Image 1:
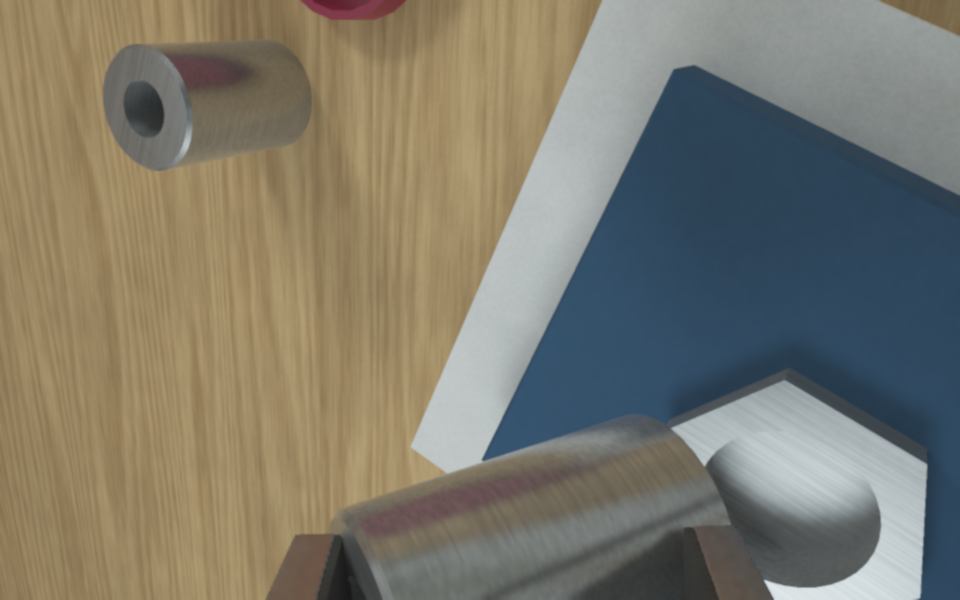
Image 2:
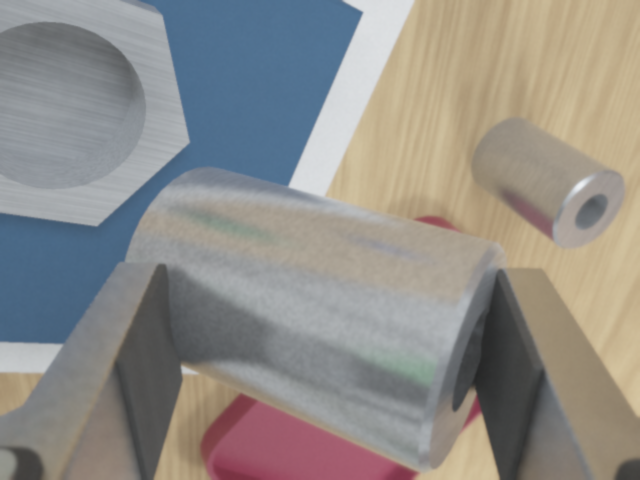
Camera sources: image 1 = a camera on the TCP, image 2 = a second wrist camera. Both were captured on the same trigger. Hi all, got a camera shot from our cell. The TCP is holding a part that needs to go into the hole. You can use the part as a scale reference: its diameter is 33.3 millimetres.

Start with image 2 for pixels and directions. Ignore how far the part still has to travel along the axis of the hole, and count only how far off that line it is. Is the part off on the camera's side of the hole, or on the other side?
the other side

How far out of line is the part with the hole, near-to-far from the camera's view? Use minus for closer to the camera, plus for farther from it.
+18.2 mm

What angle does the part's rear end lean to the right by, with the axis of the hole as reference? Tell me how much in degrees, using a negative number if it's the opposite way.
35

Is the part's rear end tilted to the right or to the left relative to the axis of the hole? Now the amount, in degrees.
right, 35°

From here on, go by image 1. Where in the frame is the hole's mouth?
(784, 511)

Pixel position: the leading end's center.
(661, 516)

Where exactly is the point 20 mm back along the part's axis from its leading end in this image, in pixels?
(554, 558)

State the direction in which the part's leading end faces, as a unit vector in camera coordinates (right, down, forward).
[0.89, -0.21, 0.42]

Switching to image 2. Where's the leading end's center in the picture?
(193, 261)

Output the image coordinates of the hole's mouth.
(57, 111)

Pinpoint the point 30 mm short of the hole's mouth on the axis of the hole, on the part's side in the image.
(80, 183)

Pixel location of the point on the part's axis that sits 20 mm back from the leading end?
(291, 296)

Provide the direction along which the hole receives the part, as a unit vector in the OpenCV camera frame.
[-0.43, -0.53, 0.73]

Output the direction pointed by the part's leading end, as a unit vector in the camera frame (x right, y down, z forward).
[-0.87, -0.26, 0.42]

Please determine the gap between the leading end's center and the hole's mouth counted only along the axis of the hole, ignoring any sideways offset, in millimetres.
35.8 mm

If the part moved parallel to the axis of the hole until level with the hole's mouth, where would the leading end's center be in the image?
(146, 169)

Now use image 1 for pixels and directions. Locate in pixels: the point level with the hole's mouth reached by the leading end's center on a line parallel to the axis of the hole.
(712, 422)

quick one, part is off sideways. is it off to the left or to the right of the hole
to the left

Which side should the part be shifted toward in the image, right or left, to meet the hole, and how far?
Right, 18.2 mm
